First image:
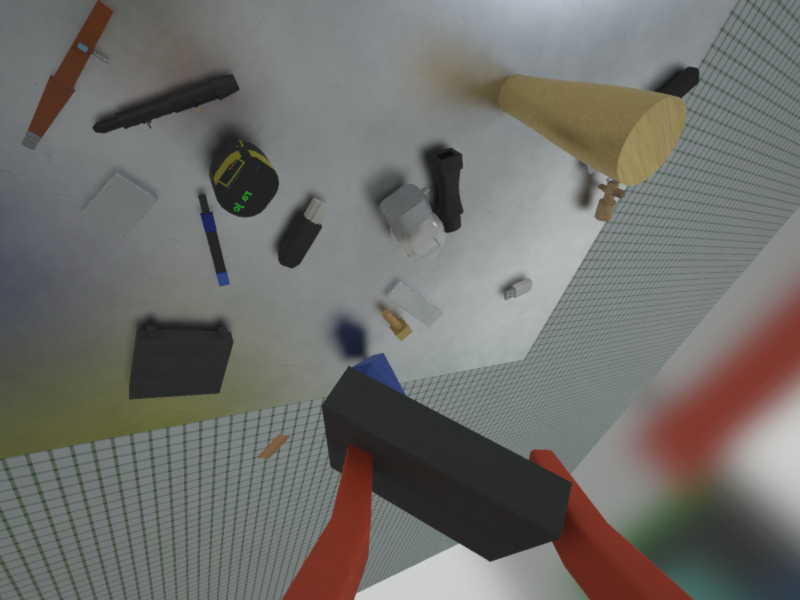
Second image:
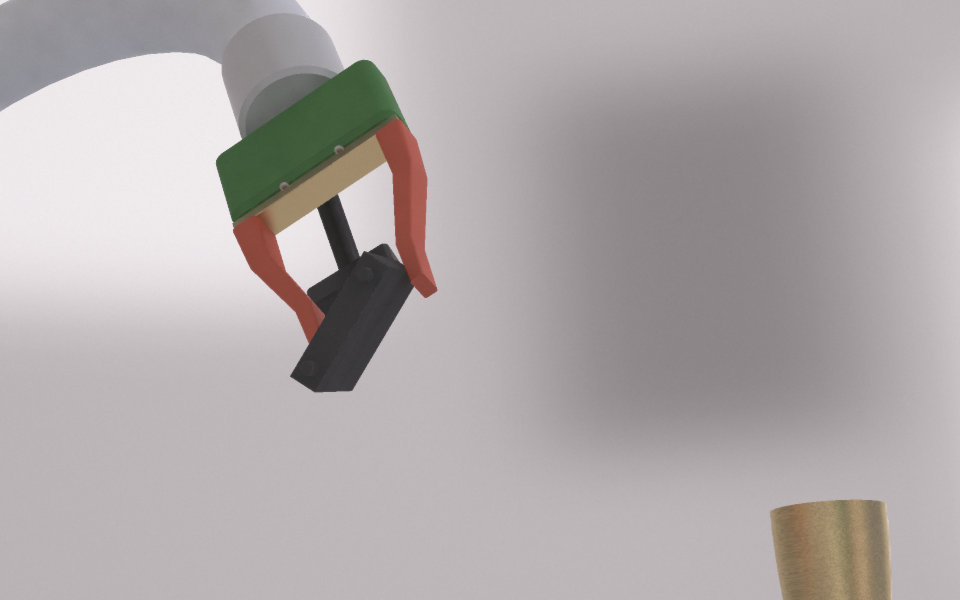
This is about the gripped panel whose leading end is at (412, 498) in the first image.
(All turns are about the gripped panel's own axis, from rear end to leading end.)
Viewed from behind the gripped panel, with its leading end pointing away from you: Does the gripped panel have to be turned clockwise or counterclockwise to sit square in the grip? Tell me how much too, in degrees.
counterclockwise, 27°
